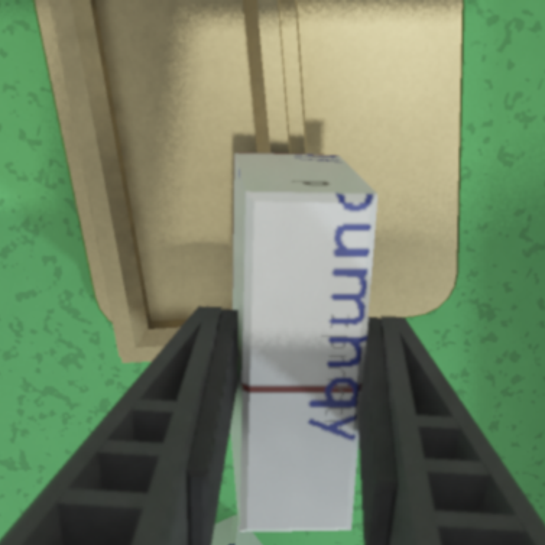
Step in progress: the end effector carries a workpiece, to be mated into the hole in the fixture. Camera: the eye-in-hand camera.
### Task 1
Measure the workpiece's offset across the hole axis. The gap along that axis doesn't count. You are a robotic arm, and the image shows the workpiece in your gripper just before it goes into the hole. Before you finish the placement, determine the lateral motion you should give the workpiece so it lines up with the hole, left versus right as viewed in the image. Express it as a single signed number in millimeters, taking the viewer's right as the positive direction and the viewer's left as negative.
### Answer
-16.2 mm
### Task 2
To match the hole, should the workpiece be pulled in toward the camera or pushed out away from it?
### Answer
Pulled in
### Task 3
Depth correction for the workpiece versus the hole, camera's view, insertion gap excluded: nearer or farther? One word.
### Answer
nearer
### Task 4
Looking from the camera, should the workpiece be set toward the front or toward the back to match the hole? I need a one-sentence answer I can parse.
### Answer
It should be set toward the front.
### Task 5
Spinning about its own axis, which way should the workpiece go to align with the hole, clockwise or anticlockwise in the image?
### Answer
It should go anticlockwise.
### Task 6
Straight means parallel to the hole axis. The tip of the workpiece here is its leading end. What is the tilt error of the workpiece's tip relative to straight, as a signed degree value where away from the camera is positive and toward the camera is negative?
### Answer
+8°
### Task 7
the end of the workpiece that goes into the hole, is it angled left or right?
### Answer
left
